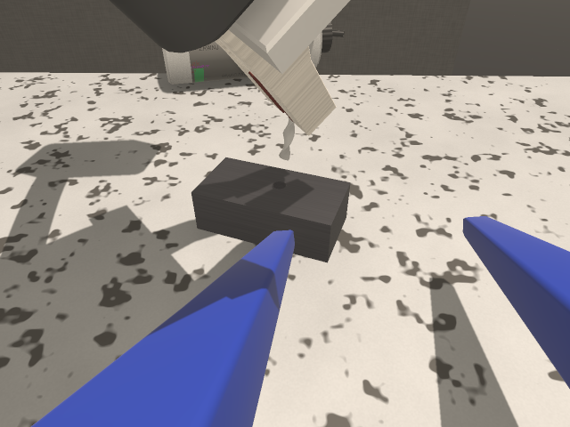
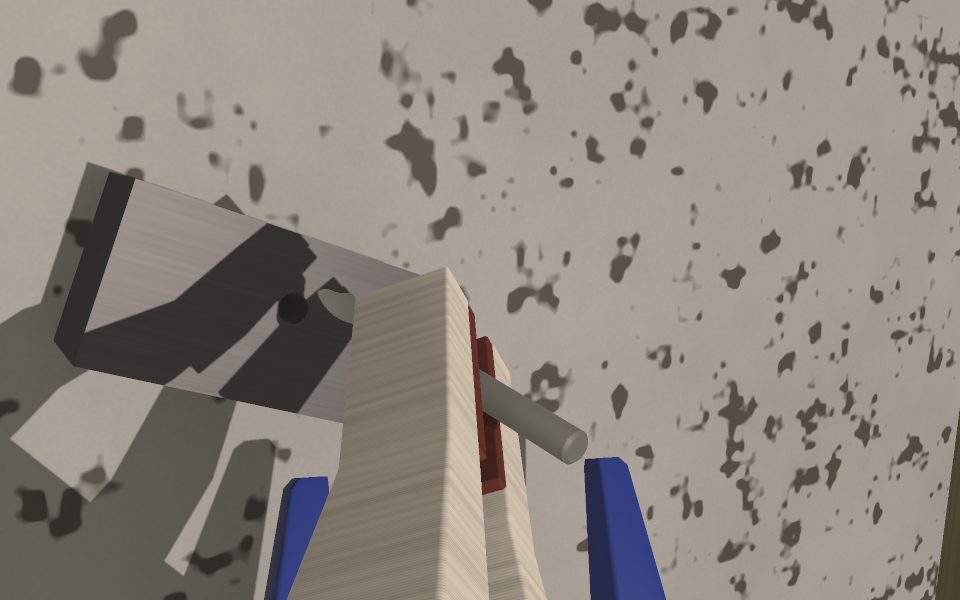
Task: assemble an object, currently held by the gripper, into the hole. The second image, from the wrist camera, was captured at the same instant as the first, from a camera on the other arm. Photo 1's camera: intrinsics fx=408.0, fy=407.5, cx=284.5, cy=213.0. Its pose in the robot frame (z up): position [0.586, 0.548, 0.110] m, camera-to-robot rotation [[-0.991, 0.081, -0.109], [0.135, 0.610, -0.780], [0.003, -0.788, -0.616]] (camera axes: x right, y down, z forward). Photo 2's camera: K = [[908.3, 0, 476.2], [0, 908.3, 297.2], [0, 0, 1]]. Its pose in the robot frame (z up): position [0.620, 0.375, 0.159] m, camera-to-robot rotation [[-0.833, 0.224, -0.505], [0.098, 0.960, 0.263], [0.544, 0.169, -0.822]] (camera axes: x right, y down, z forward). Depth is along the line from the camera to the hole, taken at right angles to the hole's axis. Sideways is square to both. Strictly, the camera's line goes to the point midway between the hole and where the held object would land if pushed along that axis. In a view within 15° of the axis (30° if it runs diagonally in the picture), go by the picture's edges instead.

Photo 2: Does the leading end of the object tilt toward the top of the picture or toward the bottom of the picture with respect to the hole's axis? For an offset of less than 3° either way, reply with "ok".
Up
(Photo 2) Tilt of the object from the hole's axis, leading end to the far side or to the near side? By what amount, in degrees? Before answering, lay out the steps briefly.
If it were straight, the object would be seen about 26° from end-on
It's seen about 38° from end-on
Its rear end leans 38 - 26 = 12° to the far side, so its leading end points to the near side
=> Near side, 12°
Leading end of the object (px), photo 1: (284, 157)
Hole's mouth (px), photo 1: (279, 185)
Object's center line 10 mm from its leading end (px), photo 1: (287, 137)
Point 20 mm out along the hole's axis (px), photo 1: (279, 140)
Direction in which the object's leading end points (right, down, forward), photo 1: [-0.15, 0.65, 0.74]
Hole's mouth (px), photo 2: (293, 308)
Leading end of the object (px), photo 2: (328, 295)
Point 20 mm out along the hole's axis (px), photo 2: (344, 332)
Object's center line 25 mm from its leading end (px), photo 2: (424, 354)
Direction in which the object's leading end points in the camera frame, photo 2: [-0.65, -0.33, 0.69]
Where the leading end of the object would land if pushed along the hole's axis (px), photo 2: (302, 285)
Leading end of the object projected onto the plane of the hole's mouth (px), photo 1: (283, 179)
